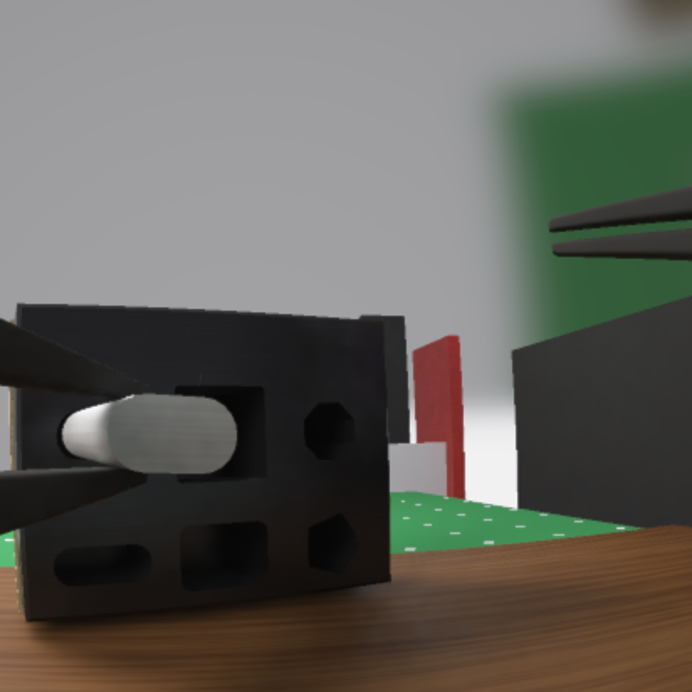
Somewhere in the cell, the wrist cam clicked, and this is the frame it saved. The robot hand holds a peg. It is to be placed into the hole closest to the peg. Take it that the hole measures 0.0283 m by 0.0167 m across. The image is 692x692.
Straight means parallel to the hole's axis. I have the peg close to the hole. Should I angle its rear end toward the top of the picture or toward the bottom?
Top
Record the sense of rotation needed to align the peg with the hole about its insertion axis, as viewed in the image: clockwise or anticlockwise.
anticlockwise
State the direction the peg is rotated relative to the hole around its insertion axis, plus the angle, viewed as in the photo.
clockwise, 3.3°
